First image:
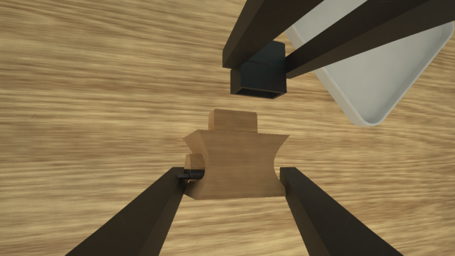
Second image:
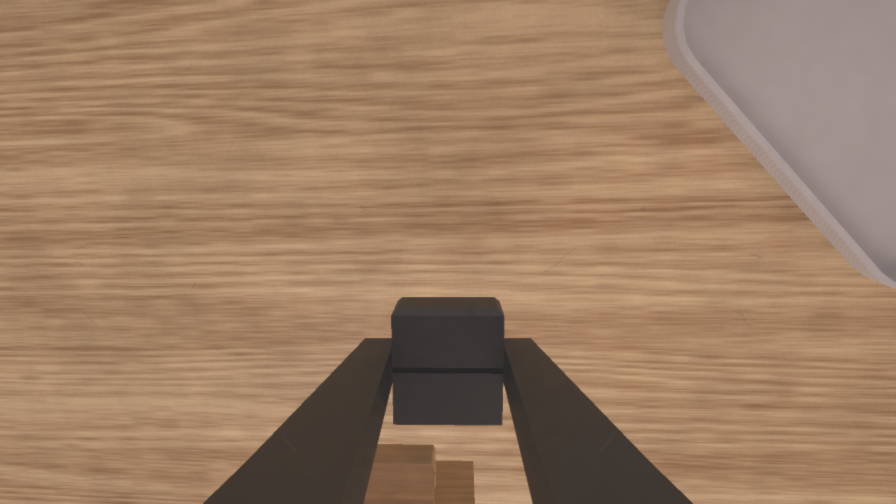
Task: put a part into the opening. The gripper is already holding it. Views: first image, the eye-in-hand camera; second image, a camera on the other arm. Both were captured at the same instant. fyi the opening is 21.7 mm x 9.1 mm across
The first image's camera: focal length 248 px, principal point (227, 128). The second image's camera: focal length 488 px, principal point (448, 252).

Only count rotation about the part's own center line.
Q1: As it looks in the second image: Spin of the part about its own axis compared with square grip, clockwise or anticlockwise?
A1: anticlockwise

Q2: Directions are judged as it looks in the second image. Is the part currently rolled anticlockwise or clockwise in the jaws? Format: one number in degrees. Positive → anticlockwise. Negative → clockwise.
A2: 23

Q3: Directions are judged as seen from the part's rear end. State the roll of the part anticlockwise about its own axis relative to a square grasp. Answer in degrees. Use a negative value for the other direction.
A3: -23
